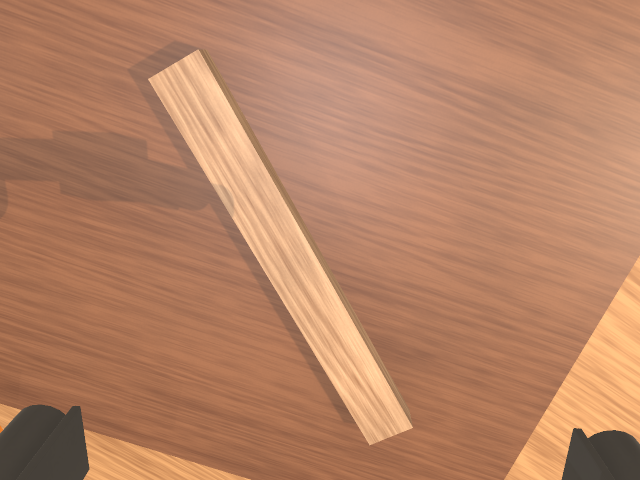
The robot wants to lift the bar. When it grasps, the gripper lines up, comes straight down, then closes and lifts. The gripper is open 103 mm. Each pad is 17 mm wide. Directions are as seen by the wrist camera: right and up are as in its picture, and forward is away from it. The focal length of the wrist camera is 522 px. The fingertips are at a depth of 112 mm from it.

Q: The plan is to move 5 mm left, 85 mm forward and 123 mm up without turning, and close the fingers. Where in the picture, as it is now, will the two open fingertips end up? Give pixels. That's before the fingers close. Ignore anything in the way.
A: (172, 30) and (444, 38)

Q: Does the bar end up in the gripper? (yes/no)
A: no
